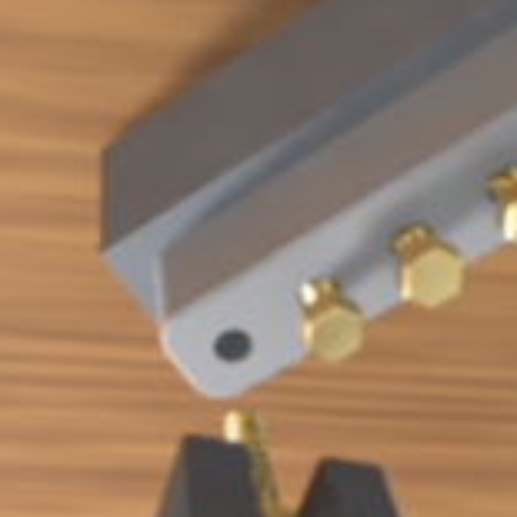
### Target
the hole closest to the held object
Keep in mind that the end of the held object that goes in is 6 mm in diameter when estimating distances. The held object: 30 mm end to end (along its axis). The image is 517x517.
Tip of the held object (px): [242, 421]
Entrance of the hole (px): [233, 346]
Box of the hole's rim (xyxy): [213, 329, 253, 363]
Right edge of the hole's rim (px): [253, 342]
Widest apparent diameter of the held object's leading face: 36 px
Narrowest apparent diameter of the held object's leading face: 28 px
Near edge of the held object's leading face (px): [239, 407]
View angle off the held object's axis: 39°
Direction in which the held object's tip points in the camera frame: [-0.04, -0.50, 0.86]
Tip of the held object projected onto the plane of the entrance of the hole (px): [229, 359]
